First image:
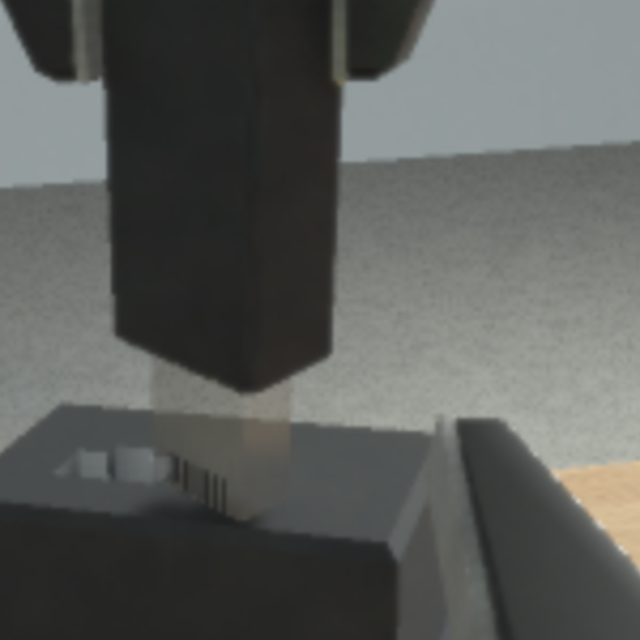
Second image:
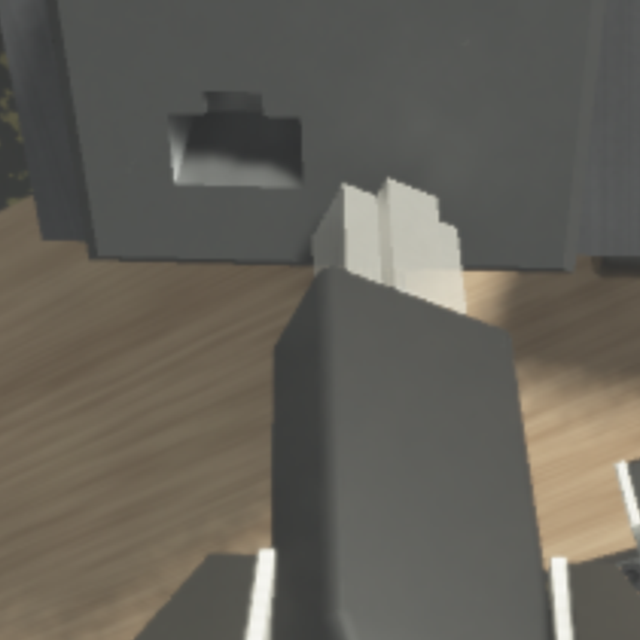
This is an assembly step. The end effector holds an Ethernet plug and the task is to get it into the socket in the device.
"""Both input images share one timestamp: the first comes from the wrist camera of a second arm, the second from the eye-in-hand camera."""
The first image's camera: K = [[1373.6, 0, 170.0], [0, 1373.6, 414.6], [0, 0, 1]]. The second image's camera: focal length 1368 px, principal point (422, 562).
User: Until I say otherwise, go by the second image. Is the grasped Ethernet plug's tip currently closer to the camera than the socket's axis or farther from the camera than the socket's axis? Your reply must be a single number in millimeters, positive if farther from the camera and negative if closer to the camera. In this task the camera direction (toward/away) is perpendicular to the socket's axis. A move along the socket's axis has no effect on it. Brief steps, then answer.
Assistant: The second image: tip at (384, 230), socket at (236, 151)
The first image: tip at (220, 488), socket at (117, 466)
Let g be the gap along the axis, d the offset away from the second image's camera, and s the offset to the right in the second image
s ≈ 14.3 mm
In the second image it looks 3.2 mm out along the axis: 0.47 g + 0.88 d - 0.1 s = 3.2
In the first image it looks -2.6 mm out along the axis: 0.93 g - 0.32 d - 0.2 s = -2.6
Solving: g = 1.8 mm, d = 4.3 mm
Final answer: 4.3
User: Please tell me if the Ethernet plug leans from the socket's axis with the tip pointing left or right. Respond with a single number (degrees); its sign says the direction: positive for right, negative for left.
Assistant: -5
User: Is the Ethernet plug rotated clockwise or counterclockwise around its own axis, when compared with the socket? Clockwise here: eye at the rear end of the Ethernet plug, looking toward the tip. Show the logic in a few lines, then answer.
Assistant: Across its tip, its midline runs from (327, 208) to (439, 252)
Matched to the socket, that would run from (322, 231) to (447, 229)
So it's rolled about 26° clockwise
Final answer: Clockwise
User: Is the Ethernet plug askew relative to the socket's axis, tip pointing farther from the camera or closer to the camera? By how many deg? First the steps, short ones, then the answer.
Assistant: Tip at (384, 230)
30 mm back along its center line: (400, 470)
If it were straight, that would be at (372, 431)
The difference has a component of 37.2 px farther from the camera
At about 10.03 px/mm, that's 37.2 / 10.03 = 3.7 mm
Its rear end leans asin(3.7 / 30) = 7° that way, so its tip points closer to the camera
Final answer: Closer, 7°
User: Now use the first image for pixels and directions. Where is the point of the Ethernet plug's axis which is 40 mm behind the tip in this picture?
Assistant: (220, 75)
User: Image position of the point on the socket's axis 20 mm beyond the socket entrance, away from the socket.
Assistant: (106, 280)
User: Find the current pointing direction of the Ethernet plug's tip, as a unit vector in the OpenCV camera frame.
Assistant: [0.02, 0.88, 0.48]
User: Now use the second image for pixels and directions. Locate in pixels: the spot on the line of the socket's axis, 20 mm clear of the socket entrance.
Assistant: (208, 270)
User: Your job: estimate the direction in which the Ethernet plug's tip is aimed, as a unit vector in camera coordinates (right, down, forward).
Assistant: [-0.06, -0.78, 0.62]
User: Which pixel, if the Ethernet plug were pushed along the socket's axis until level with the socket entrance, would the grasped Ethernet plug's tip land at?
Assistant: (385, 221)
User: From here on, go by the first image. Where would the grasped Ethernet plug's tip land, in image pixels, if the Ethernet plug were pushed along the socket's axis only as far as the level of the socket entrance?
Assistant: (221, 504)
